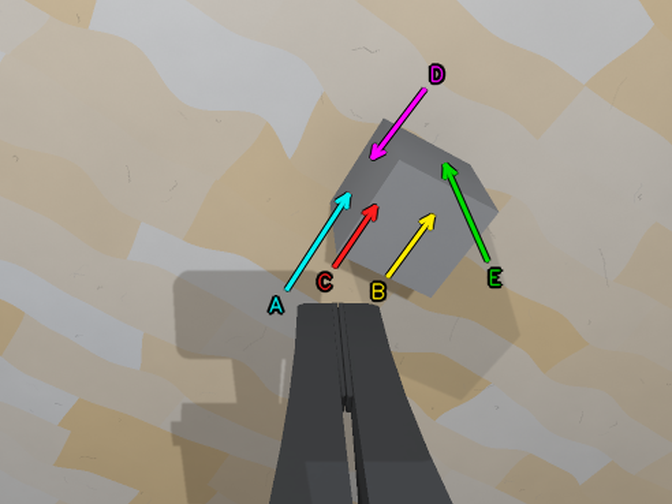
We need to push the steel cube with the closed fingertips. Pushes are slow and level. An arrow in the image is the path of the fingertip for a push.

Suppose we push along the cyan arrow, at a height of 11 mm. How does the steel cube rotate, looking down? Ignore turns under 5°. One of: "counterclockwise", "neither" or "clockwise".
clockwise

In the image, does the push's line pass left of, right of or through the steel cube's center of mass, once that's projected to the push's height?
Left of it

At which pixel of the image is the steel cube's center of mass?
(406, 206)

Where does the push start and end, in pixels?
From (287, 289) to (347, 195)
